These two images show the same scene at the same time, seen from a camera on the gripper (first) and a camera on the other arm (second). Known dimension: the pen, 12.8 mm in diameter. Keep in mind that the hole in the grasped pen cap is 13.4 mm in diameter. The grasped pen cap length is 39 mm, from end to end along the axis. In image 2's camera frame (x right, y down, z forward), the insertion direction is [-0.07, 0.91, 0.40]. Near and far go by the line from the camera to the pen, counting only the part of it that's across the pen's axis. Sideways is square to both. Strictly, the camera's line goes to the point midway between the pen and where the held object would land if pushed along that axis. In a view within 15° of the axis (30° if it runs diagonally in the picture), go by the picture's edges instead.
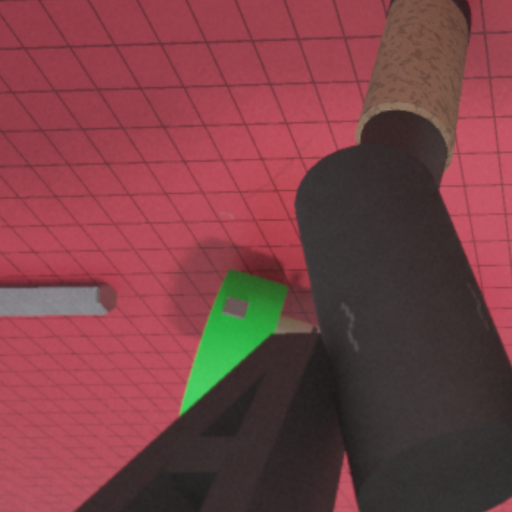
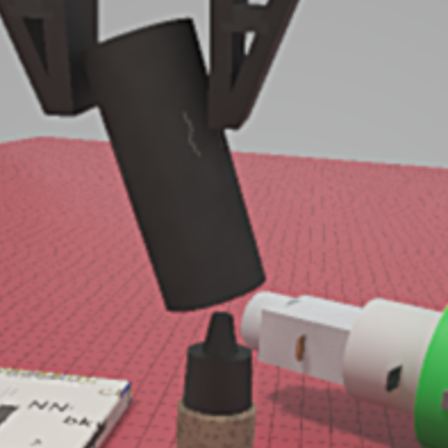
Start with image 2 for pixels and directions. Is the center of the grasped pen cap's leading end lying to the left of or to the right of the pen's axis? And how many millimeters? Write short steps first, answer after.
Leading end at (216, 294), pen at (222, 314)
Gap along the axis ≈ 5.4 mm
Pushed straight on, it lands at (214, 327)
Its miss has a component of 6.6 px left
Scale that way ≈ 5.98 px/mm
Offset = 6.6 / 5.98 = 1.1 mm
Final answer: 1.1 mm left

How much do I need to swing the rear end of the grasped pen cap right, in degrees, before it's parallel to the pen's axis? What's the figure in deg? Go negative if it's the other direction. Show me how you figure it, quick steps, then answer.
Leading end at (216, 294)
30 mm back along its center line: (156, 99)
If it were straight, that would be at (227, 91)
The difference has a component of 71.3 px left
At about 6.9 px/mm, that's 71.3 / 6.9 = 10.3 mm
Its rear end leans asin(10.3 / 30) = 20° that way, so its leading end points right
Final answer: 20

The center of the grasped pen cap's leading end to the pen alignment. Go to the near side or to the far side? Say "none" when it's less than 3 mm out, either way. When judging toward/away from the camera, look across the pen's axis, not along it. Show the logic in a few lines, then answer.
Image 2: leading end at (216, 294), pen at (222, 314)
Image 1: leading end at (369, 205), pen at (388, 224)
Let g be the gap along the axis, d the offset away from image 2's camera, and s the offset to the right in image 2
s ≈ -1.1 mm
In image 2 it looks 3.1 mm out along the axis: 0.96 g + 0.27 d = 3.1
In image 1 it looks -2.7 mm across the axis (right is positive): 0.46 d - 0.89 s = -2.7
Solving: g = 5.5 mm, d = -8.0 mm
Final answer: far side

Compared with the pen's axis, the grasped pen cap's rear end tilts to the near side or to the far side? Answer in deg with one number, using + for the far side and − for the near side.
2
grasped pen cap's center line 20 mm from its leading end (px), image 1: (407, 327)
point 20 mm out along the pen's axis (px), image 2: (228, 194)
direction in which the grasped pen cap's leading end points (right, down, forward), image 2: [0.28, 0.89, 0.36]
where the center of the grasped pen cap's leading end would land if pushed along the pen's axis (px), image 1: (376, 175)

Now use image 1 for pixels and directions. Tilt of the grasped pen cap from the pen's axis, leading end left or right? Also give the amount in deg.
19 degrees left

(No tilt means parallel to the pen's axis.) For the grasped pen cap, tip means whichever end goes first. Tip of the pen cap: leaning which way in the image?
Left
